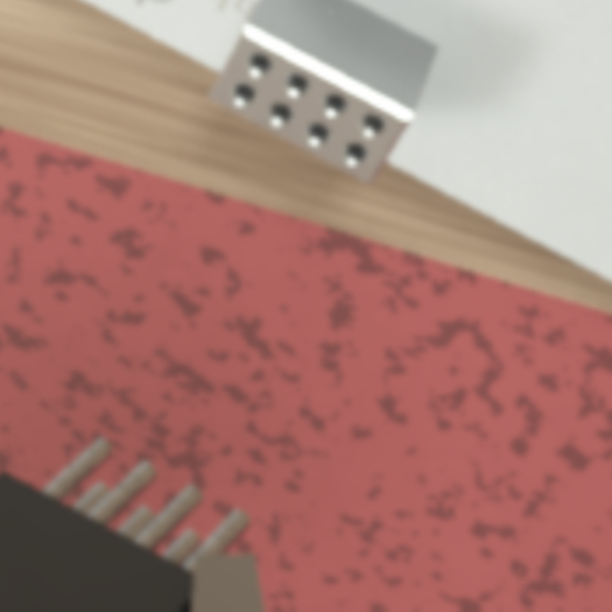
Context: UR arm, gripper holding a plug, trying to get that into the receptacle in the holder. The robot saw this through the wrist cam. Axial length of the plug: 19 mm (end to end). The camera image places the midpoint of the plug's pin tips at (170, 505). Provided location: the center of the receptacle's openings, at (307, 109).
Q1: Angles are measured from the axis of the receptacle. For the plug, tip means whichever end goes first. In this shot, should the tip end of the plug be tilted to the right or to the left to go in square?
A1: It should be tilted to the left.
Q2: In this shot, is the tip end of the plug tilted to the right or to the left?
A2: It's tilted to the right.
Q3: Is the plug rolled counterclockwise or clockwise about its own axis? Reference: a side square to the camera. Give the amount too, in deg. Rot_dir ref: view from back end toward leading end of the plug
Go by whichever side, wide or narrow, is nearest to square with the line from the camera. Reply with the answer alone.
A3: 31 degrees counterclockwise
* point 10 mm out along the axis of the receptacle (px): (275, 183)
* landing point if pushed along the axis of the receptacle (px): (336, 109)
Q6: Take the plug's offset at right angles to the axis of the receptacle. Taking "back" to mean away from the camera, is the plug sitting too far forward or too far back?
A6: too far forward
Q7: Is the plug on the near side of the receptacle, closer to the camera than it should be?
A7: Yes
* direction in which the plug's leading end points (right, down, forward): [0.53, -0.29, 0.80]
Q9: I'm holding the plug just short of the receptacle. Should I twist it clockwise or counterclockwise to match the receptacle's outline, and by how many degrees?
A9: Clockwise, 23 degrees.
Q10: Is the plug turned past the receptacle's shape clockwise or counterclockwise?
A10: counterclockwise
